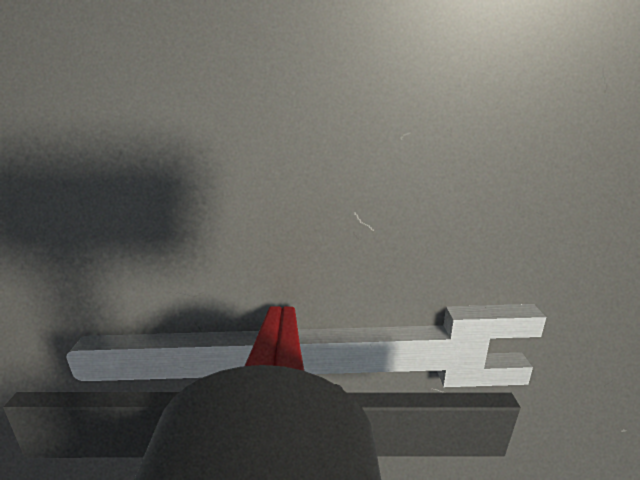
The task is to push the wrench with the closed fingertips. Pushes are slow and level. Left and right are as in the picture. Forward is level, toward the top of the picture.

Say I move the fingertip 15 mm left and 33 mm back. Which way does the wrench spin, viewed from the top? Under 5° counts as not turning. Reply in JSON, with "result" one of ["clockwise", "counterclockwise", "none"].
{"result": "counterclockwise"}

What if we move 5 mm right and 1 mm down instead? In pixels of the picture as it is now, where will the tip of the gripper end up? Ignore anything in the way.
[294, 310]
